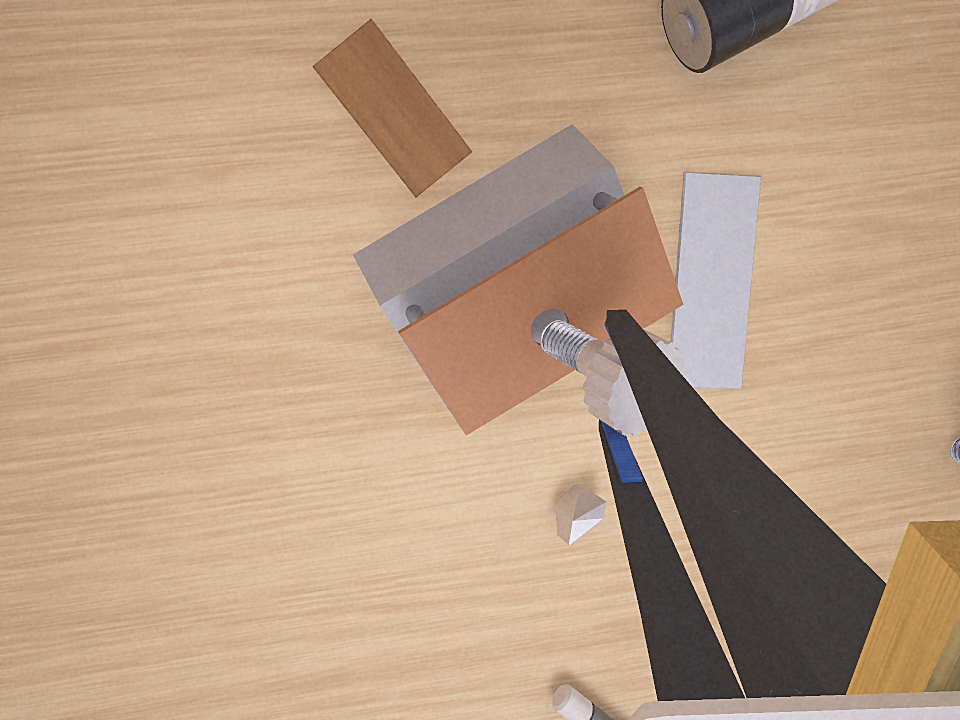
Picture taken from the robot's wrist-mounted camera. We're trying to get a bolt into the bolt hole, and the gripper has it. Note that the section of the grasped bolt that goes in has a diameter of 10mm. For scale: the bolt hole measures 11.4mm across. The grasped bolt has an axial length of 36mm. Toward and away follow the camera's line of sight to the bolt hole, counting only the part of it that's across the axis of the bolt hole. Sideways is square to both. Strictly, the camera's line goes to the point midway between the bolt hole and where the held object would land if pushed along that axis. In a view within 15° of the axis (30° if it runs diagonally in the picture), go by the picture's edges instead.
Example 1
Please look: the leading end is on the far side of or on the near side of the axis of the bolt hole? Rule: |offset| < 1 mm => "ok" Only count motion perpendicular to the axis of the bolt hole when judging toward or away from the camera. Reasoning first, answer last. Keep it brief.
Leading end at [553, 336], bolt hole at [550, 327]
Gap along the axis ≈ 3.6 mm
Pushed straight in, it lands at [548, 330]
Its miss has a component of 1.3 px to the far side
Scale that way ≈ 3.03 px/mm
Offset = 1.3 / 3.03 = 0.4 mm
=> ok

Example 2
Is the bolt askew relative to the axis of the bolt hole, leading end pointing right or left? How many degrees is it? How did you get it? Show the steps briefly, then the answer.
Leading end at [553, 336]
20 mm back along its center line: [602, 363]
If it were straight, that would be at [584, 368]
The difference has a component of 16.9 px right
At about 4.07 px/mm, that's 16.9 / 4.07 = 4.2 mm
Its rear end leans asin(4.2 / 20) = 12° that way, so its leading end points left
=> 12 degrees left

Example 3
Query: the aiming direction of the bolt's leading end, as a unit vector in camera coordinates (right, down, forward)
[-0.52, -0.37, 0.77]

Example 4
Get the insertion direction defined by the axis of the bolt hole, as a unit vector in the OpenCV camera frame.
[-0.28, -0.44, 0.86]
